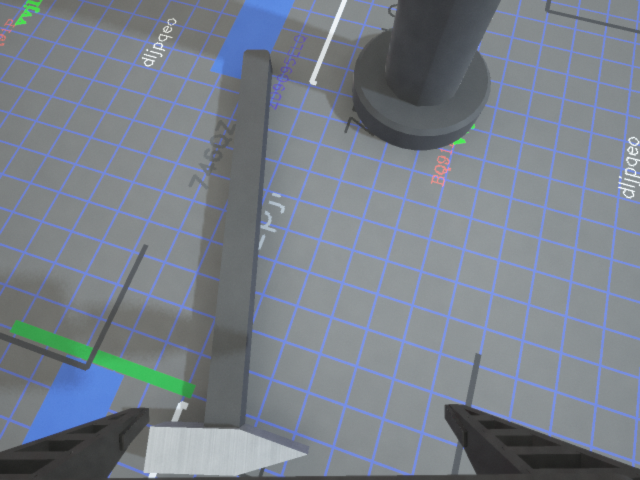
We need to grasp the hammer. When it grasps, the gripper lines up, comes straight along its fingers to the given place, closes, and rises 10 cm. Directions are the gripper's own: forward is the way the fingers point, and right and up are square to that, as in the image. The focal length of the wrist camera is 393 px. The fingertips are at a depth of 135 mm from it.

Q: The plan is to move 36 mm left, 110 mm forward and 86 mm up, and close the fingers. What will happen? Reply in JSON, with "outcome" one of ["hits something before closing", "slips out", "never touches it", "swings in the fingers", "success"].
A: {"outcome": "swings in the fingers"}

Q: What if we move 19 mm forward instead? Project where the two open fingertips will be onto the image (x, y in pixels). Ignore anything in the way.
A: [171, 391] and [429, 388]

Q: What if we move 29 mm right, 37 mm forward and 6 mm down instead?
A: [252, 387] and [484, 384]
